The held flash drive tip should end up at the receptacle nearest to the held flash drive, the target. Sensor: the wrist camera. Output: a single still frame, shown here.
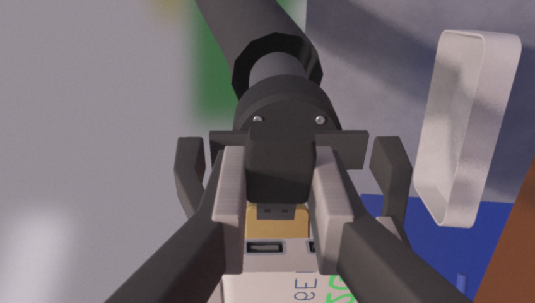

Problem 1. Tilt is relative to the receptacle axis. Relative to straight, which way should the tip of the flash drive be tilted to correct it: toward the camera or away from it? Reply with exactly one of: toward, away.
toward

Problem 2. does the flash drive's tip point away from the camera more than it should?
yes

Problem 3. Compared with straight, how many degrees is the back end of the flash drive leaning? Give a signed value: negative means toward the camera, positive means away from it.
-16°

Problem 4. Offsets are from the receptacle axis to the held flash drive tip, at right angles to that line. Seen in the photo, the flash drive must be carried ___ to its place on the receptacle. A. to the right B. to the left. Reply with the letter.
B

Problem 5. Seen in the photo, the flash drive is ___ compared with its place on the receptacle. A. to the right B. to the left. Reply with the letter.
A
